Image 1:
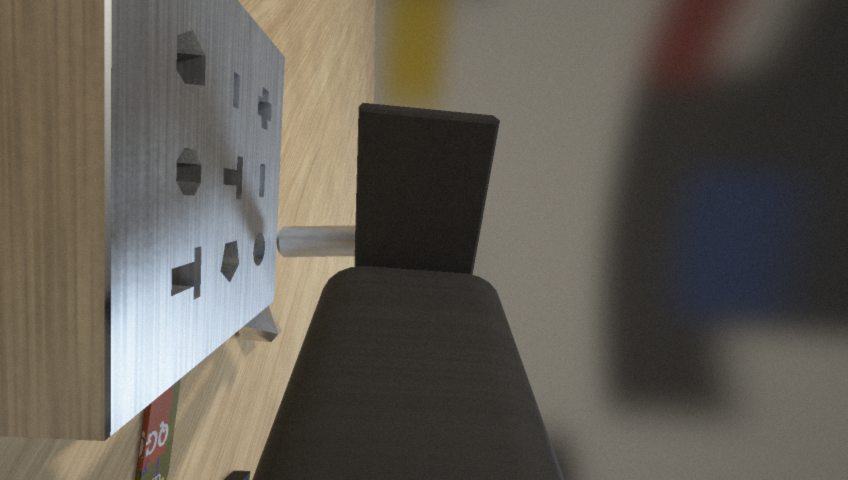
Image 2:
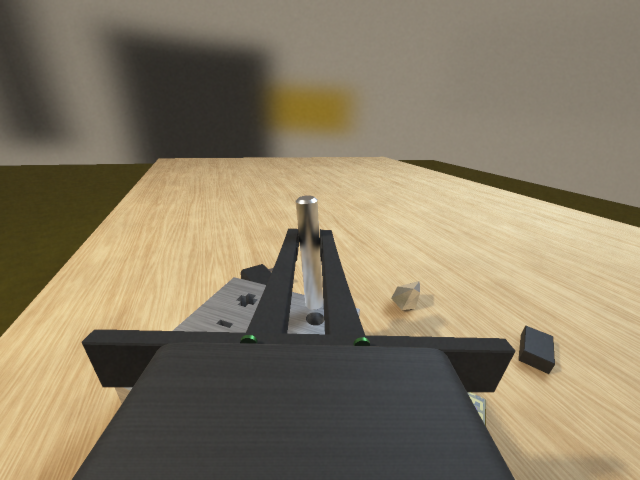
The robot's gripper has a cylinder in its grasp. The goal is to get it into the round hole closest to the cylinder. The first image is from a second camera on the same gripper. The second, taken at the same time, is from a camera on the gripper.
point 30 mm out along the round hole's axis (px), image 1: (332, 255)
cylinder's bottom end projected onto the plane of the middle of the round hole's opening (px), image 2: (314, 312)
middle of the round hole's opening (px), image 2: (315, 318)
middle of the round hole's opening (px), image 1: (259, 249)
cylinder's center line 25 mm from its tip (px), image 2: (312, 276)
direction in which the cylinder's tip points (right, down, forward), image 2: [0.05, 0.90, 0.43]
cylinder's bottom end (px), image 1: (280, 241)
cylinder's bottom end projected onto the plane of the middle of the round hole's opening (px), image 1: (264, 240)

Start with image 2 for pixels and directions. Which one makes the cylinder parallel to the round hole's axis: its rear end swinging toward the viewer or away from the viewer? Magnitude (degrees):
0 degrees
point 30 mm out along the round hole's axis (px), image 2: (317, 284)

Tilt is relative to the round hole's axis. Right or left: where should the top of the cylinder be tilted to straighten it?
right

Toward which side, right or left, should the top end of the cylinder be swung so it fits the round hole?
right
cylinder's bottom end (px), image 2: (314, 305)
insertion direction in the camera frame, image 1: [-1.00, -0.08, -0.06]
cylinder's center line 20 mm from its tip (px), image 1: (327, 241)
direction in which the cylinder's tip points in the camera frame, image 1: [-1.00, 0.02, -0.02]

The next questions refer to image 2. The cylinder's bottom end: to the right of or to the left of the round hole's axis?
left

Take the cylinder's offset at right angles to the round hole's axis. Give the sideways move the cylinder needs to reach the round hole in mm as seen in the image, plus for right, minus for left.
+1.0 mm

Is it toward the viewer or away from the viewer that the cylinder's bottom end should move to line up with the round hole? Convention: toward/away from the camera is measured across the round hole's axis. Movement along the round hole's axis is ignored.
toward

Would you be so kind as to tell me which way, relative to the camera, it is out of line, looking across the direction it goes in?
Away from the camera

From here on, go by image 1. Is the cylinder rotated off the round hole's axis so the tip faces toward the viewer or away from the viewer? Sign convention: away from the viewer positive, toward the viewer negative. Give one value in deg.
3

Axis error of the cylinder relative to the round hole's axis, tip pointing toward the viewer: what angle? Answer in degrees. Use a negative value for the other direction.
-3

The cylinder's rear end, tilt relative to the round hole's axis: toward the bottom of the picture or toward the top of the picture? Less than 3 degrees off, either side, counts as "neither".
up
